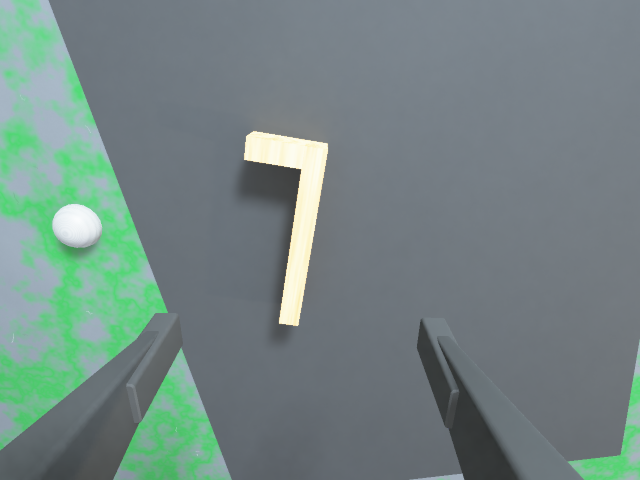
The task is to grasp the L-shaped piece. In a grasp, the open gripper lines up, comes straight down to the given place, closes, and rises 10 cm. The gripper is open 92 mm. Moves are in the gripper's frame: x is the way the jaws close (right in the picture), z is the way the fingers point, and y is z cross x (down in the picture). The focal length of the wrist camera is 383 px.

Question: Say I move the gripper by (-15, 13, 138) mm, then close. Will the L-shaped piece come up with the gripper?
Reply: Yes.

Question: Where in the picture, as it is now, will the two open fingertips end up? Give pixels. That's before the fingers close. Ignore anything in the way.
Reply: (226, 231) and (352, 234)

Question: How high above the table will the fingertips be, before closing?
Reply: 6 mm
